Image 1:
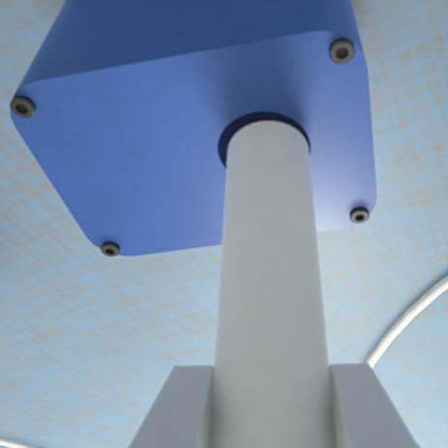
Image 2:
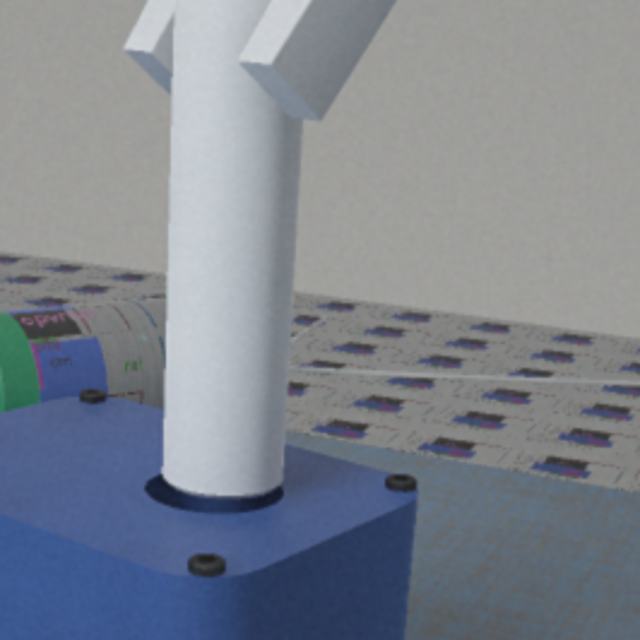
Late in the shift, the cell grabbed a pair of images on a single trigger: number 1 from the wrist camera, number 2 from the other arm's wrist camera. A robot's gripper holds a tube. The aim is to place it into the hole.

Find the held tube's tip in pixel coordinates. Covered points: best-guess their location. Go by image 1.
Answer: [268, 151]
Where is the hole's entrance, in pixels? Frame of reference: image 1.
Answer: [264, 150]
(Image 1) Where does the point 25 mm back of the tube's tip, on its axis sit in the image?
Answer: [269, 222]
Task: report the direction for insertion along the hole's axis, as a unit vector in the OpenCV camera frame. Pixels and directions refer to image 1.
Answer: [-0.01, -0.72, 0.69]
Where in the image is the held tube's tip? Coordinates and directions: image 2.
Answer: [222, 480]
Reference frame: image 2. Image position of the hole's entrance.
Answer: [214, 489]
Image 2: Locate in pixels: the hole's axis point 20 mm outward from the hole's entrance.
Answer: [218, 377]
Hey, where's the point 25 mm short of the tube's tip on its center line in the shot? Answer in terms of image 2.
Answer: [228, 338]
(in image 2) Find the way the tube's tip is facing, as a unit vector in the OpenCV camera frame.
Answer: [-0.05, 0.93, 0.37]
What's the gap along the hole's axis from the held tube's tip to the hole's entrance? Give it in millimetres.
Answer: 1.7 mm
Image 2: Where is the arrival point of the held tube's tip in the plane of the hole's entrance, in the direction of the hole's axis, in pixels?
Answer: [222, 490]
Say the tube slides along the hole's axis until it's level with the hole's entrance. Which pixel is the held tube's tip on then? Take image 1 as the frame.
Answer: [268, 147]
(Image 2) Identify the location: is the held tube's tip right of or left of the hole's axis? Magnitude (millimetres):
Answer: 1.4 mm right
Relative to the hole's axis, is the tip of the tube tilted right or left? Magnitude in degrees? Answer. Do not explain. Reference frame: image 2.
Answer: 0.1 deg left
